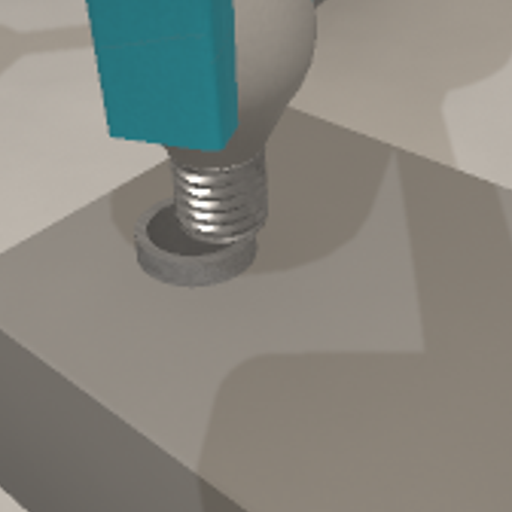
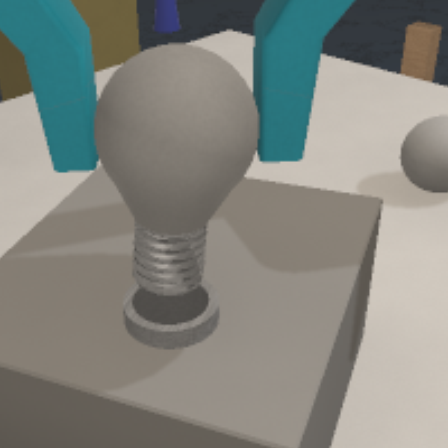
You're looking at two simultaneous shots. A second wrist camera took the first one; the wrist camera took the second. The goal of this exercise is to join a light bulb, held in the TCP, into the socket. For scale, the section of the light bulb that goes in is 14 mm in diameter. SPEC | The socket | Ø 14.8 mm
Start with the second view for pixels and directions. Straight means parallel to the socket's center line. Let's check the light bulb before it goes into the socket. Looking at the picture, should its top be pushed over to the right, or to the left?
Left

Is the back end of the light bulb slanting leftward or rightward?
It slants rightward.

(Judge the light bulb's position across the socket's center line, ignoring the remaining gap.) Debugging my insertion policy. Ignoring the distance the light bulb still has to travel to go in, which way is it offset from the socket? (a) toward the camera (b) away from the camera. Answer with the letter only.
b
